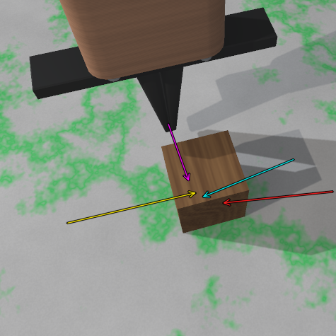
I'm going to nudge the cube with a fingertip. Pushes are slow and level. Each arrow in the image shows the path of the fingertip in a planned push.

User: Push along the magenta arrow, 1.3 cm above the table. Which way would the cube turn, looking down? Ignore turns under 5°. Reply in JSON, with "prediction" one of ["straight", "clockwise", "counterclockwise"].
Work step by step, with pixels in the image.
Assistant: The push goes from (168, 123) to (188, 180).
In the image, it goes mostly down.
The center of mass is at (204, 183).
The push's line passes left of the center of mass.
Pushing down, left of the center of mass, turns it counterclockwise.
Answer: {"prediction": "counterclockwise"}
